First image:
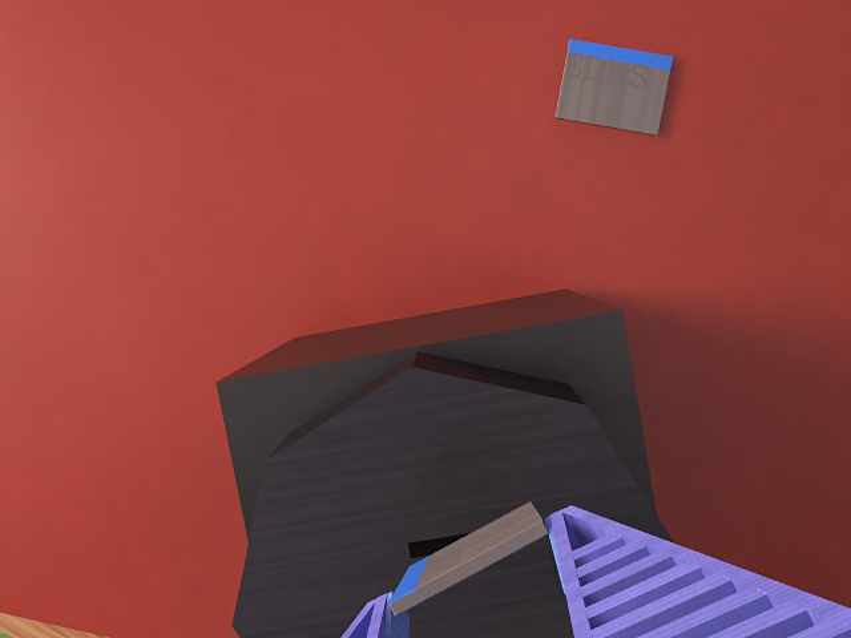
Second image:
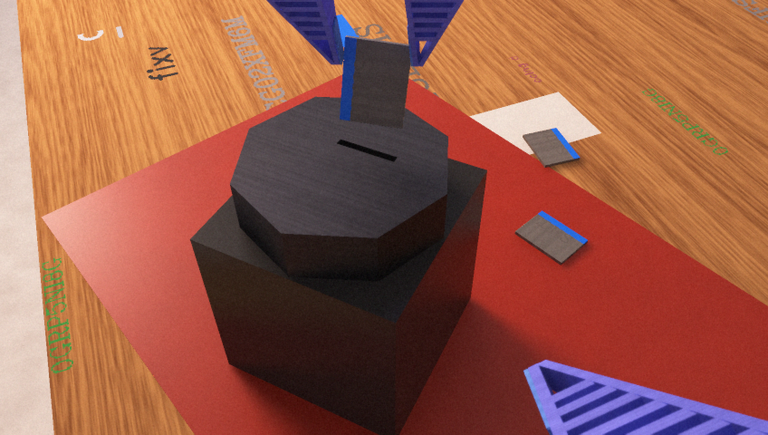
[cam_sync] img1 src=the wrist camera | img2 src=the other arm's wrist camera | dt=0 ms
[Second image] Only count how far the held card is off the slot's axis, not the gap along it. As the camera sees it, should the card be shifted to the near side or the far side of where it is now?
the near side
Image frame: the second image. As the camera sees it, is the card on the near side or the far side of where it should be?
the far side
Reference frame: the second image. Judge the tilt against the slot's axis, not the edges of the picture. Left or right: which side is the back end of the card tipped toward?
Right
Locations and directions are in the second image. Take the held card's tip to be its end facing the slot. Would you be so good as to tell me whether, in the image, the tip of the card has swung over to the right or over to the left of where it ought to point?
It has swung 6° over to the left.
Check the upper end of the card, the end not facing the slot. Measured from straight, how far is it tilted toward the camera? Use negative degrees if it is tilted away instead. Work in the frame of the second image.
-11°
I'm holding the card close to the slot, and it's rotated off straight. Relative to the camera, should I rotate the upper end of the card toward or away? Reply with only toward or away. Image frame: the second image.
toward
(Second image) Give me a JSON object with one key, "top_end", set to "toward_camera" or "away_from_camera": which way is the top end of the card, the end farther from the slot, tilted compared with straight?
{"top_end": "away_from_camera"}
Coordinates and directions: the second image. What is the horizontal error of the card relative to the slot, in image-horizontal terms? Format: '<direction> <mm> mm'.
right 2 mm
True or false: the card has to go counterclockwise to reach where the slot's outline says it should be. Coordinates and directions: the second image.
False.
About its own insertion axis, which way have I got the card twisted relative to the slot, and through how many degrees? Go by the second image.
Counterclockwise, through 18 degrees.
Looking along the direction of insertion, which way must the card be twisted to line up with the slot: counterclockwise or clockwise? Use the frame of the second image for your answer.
clockwise
